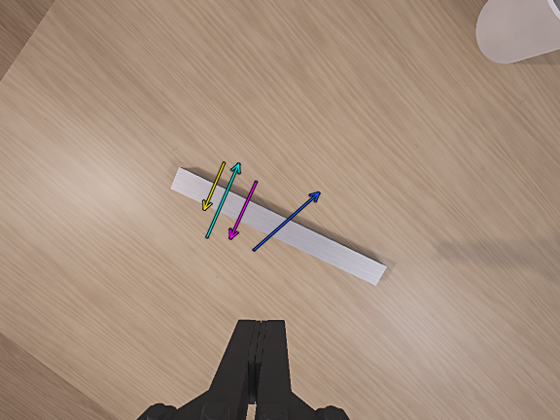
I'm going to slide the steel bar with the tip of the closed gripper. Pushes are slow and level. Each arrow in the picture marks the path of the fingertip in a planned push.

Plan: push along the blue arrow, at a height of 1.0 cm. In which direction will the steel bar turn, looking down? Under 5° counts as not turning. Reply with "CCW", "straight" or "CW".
CW
